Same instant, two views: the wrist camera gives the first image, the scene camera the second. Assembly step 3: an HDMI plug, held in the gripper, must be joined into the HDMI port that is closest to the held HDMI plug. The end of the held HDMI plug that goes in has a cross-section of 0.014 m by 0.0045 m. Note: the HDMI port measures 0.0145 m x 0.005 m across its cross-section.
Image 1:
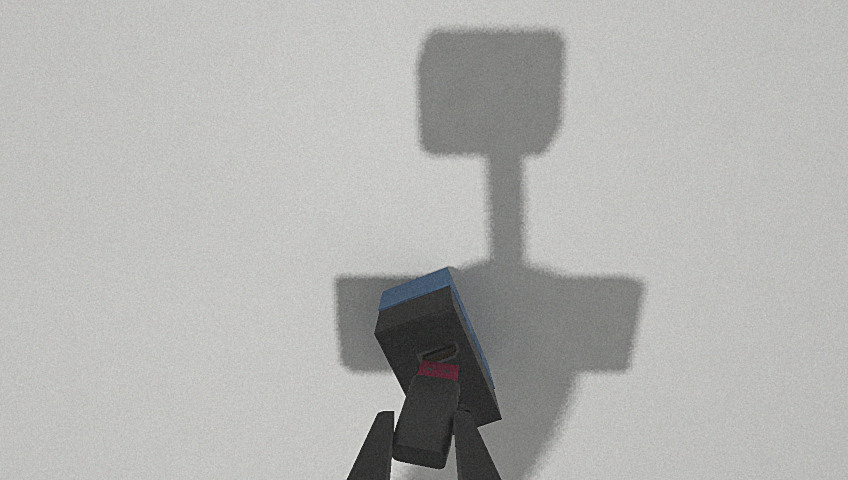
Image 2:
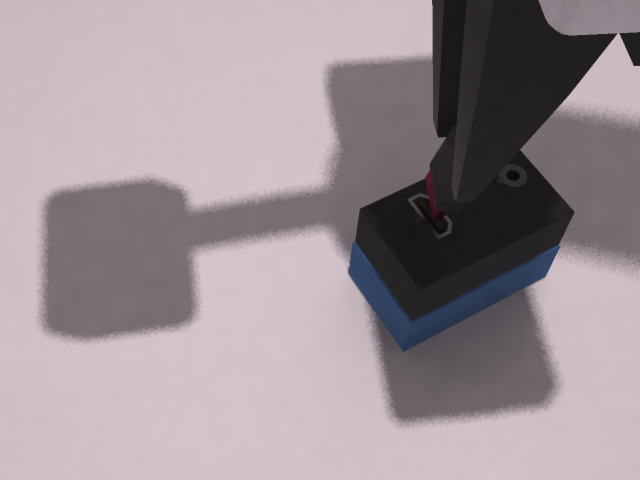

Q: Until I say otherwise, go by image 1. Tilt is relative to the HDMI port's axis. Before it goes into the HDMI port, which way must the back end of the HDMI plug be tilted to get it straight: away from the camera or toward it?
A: The back end must be tilted 4° toward the camera.
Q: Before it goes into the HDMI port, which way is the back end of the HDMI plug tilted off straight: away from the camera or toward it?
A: The back end is tilted 4° away from the camera.
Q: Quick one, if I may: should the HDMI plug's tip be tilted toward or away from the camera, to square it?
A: Away
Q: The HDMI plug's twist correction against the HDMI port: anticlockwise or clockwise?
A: The twist correction is anticlockwise.
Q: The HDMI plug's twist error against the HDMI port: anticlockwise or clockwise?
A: The twist error is clockwise.
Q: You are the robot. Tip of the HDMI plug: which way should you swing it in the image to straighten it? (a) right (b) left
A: b
